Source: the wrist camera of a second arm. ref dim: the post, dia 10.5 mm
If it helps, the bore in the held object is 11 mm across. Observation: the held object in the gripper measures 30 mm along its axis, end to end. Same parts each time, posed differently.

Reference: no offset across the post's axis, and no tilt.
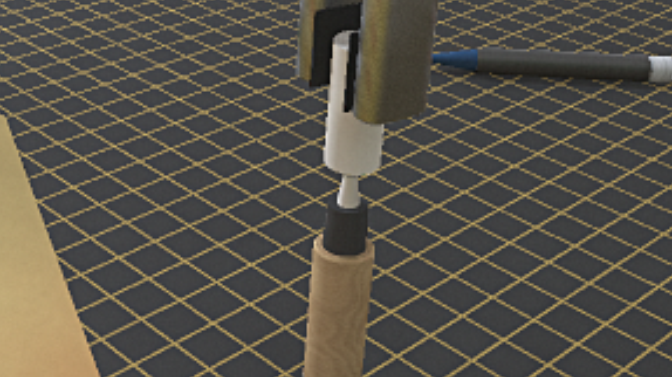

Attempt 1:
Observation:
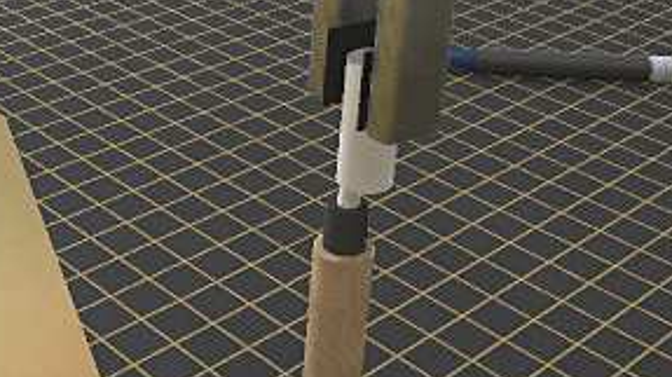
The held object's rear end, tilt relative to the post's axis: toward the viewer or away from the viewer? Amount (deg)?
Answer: 0.0 degrees

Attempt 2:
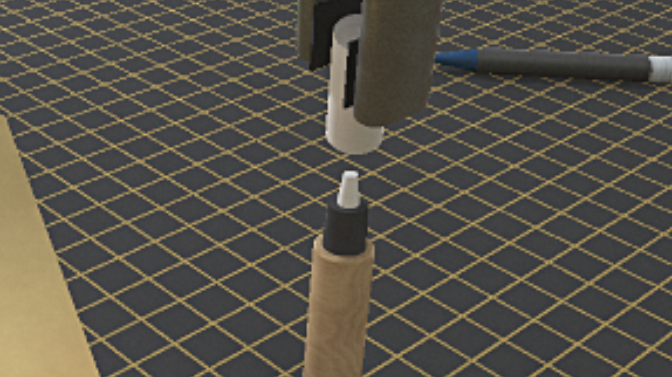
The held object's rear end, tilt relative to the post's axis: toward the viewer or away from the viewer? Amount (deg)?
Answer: Toward, 17.4 degrees

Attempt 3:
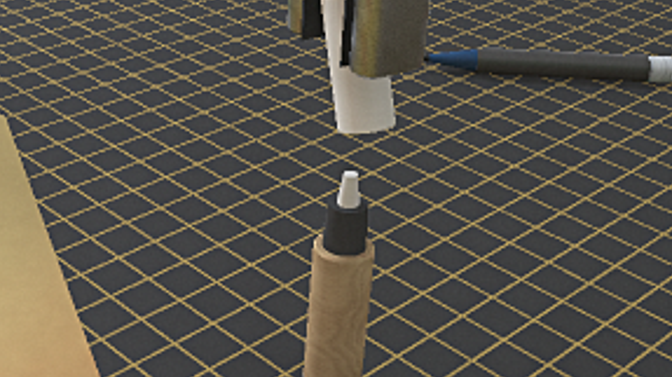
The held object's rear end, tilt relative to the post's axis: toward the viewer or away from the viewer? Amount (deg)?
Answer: Away, 16.8 degrees

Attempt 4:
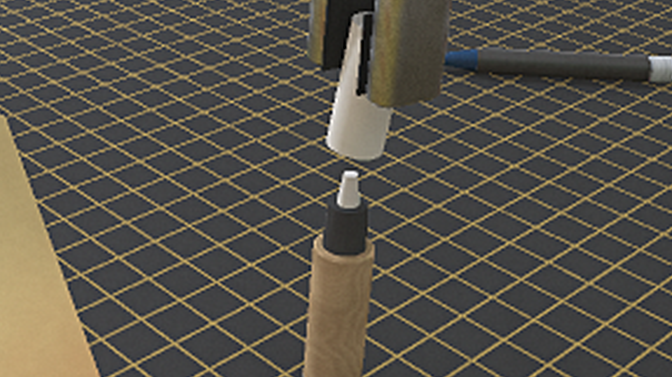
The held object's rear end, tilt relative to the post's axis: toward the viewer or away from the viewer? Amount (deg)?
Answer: Away, 1.8 degrees

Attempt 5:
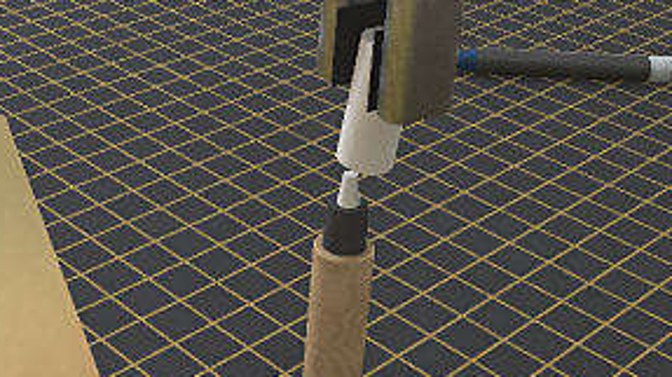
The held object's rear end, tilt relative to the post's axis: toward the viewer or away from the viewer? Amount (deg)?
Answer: Toward, 0.1 degrees

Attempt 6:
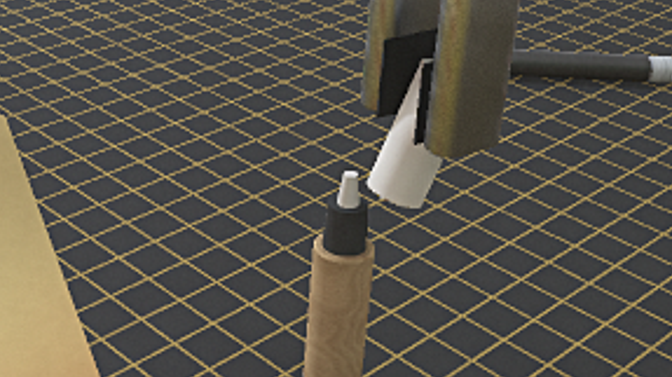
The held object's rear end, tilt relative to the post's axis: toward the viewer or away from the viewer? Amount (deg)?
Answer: Away, 12.7 degrees

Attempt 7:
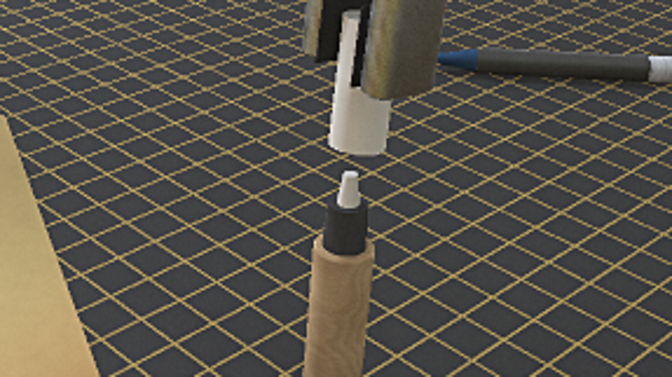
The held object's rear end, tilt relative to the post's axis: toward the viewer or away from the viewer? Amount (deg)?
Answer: Away, 9.6 degrees
